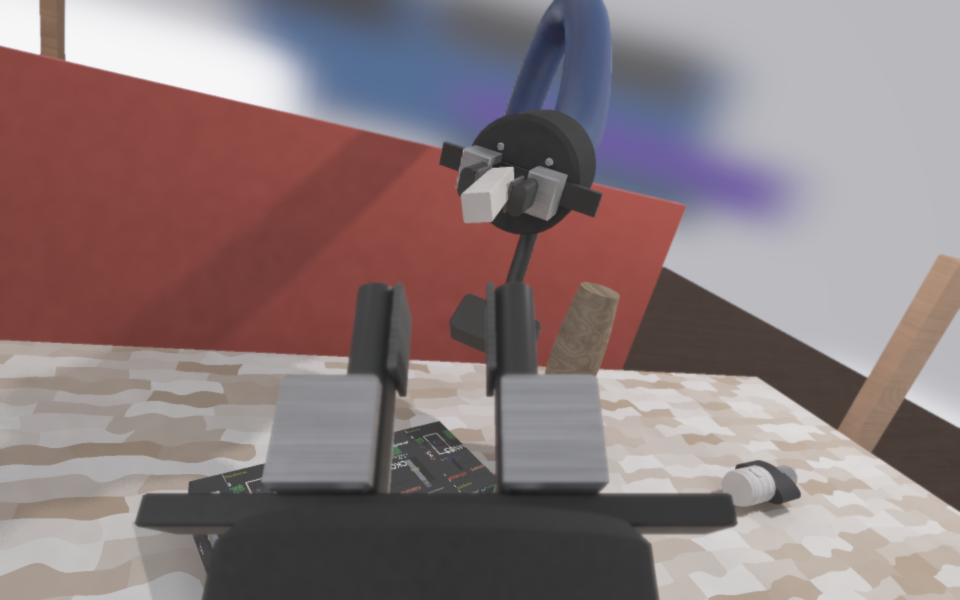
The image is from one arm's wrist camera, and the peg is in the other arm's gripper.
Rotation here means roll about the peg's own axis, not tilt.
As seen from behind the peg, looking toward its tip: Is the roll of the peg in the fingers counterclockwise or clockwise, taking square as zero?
Clockwise
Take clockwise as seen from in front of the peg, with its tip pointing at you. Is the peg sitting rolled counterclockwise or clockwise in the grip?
Counterclockwise
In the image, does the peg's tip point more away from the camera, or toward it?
Toward
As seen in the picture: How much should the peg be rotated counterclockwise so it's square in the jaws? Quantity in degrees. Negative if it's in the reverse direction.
-20
